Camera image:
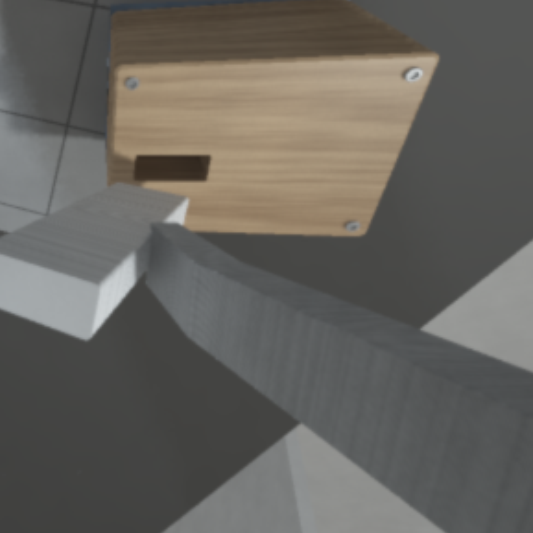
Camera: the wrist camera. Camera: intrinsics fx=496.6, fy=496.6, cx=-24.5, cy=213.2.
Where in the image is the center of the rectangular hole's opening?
(171,168)
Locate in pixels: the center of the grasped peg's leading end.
(148,204)
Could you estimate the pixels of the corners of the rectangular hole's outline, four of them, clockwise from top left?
(135,154), (211,154), (206,181), (133,181)
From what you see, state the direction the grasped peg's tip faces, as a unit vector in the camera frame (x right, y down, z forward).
[0.51, -0.18, 0.84]
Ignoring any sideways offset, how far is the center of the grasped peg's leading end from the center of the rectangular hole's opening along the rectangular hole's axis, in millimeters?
13.7 mm
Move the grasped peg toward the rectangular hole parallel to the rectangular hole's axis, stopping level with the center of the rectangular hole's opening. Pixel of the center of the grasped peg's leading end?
(145,181)
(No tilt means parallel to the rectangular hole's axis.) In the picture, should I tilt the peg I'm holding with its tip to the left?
Yes
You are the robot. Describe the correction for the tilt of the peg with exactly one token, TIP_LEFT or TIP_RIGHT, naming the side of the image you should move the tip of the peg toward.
TIP_LEFT
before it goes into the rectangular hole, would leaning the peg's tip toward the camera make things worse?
no
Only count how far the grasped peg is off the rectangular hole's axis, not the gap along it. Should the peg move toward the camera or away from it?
toward
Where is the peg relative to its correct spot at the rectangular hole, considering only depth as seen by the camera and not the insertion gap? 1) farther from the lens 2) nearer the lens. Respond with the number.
1
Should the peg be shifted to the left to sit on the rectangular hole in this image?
No
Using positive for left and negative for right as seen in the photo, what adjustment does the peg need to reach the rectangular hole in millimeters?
-8.9 mm
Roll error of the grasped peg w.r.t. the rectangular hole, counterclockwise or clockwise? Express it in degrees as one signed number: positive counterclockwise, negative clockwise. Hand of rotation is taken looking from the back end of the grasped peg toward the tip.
-5.0
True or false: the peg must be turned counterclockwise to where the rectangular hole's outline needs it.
True
